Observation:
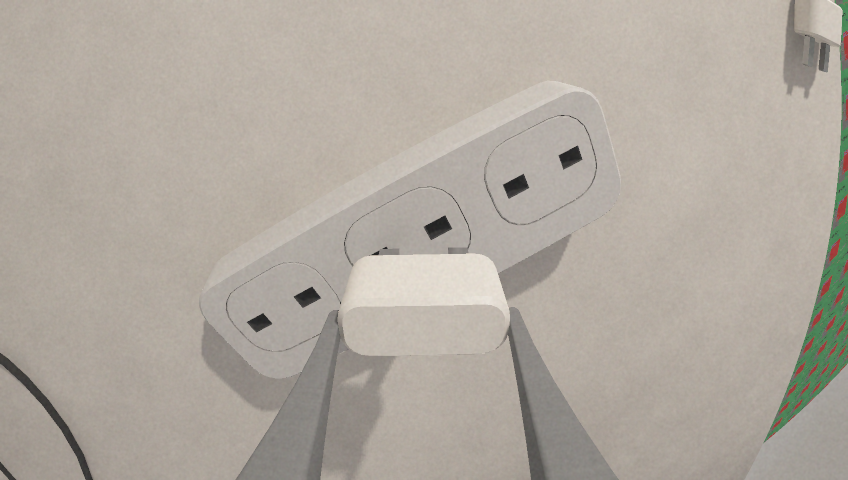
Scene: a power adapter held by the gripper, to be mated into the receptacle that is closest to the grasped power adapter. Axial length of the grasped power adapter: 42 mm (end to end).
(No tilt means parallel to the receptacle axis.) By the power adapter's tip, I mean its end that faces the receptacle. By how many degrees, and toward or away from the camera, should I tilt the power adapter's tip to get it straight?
5 degrees, toward the camera.
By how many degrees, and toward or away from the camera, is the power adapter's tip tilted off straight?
5 degrees, away from the camera.
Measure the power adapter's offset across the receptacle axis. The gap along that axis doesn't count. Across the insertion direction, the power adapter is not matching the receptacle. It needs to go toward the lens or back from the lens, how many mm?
Toward the lens, 2 mm.
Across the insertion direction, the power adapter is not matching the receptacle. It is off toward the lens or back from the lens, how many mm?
Back from the lens, 2 mm.
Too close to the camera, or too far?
Too far.
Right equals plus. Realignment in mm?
-4 mm
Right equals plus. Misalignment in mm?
4 mm
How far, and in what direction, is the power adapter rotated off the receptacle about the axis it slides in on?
26 degrees clockwise
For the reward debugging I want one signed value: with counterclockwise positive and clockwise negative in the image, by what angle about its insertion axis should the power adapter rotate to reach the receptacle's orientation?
26°
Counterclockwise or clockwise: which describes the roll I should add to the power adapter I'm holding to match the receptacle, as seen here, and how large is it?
Counterclockwise, 26°.
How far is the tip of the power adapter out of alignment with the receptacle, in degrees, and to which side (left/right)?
9 degrees, right
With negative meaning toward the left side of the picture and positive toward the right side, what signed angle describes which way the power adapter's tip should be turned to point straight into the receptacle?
-9°
